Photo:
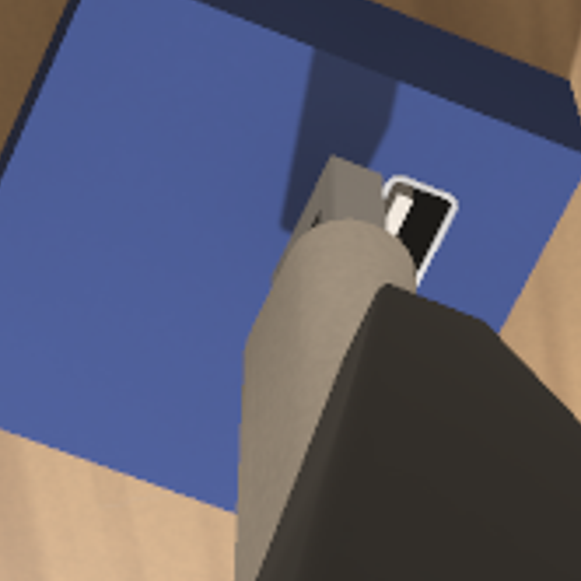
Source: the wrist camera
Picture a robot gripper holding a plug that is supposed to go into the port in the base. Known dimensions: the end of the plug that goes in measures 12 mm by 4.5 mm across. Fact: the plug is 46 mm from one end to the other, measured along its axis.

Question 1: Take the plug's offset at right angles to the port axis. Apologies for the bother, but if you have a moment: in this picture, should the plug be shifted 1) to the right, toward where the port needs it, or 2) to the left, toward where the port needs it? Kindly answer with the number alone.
1
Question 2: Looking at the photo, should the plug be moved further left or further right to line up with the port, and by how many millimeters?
Further right, 5 mm
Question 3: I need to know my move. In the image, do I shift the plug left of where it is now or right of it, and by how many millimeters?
Right of it, 5 mm
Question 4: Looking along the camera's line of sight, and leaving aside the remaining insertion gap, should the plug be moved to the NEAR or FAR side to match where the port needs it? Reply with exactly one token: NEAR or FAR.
FAR
